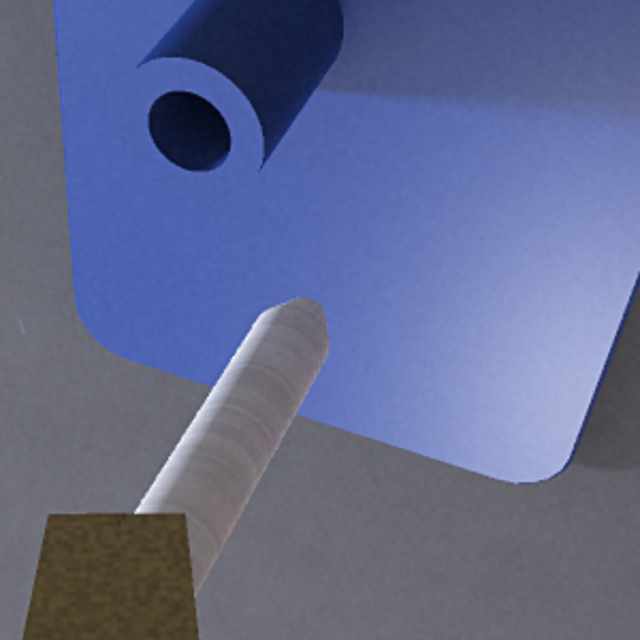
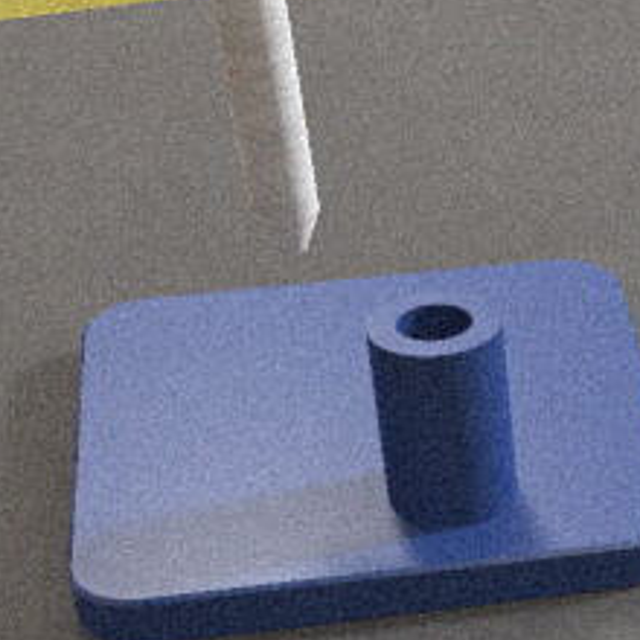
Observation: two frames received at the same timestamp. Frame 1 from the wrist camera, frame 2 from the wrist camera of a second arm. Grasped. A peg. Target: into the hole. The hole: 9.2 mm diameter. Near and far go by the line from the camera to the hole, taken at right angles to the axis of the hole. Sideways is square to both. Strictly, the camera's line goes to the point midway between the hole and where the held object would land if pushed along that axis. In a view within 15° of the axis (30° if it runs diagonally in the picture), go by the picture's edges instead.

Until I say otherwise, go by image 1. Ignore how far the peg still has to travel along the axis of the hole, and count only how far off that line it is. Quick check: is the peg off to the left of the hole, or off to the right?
It's off to the right.
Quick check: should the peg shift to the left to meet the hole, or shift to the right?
It should shift to the left.
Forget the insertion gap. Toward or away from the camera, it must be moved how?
Toward the camera
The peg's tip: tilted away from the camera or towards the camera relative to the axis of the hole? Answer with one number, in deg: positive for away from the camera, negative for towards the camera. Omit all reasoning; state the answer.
4
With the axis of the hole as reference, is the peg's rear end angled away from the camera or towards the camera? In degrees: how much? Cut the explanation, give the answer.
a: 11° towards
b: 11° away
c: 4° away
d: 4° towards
d
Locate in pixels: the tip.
[306, 313]
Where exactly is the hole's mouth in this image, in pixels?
[189, 132]
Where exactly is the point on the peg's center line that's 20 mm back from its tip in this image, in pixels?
[237, 430]
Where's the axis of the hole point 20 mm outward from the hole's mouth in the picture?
[100, 247]
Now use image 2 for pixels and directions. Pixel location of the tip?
[290, 246]
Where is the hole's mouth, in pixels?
[434, 322]
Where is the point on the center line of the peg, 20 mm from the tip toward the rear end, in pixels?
[264, 94]
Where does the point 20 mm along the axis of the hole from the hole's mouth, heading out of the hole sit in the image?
[416, 164]
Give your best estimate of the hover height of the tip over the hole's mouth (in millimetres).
4.2
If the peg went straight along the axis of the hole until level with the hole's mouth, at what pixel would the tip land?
[295, 277]
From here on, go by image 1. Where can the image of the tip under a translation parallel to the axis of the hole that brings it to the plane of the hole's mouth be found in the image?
[320, 289]
